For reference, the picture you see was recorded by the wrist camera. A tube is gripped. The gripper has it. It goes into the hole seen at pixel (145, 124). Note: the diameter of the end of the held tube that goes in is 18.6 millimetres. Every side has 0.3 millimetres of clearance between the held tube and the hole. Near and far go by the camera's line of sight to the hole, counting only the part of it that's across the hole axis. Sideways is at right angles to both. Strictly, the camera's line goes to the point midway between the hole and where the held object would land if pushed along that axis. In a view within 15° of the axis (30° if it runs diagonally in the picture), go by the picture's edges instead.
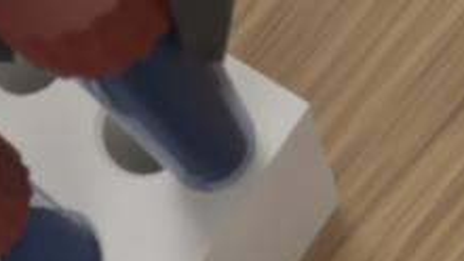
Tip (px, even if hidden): (209, 143)
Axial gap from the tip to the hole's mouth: 2.7 mm
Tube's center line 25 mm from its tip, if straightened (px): (165, 69)
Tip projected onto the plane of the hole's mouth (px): (213, 149)

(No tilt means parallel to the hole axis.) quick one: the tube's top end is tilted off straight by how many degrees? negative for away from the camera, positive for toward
+10°

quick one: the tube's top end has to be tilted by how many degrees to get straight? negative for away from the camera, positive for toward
-10°

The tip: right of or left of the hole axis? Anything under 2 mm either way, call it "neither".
Right

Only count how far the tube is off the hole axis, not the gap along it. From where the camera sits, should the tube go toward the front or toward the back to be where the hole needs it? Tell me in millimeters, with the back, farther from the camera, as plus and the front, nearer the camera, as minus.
+12.9 mm

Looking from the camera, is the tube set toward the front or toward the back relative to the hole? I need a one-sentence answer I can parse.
It is set toward the front.
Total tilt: 10 degrees
